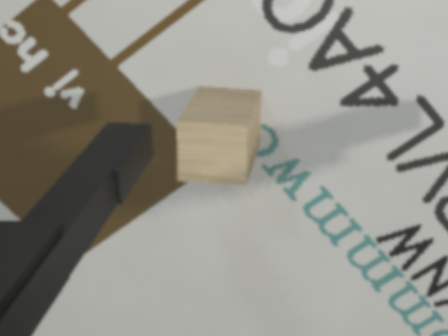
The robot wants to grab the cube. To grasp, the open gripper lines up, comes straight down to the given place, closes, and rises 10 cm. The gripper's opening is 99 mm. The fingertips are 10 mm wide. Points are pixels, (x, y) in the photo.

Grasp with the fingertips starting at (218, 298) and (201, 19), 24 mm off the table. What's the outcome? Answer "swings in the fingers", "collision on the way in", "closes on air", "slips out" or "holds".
closes on air
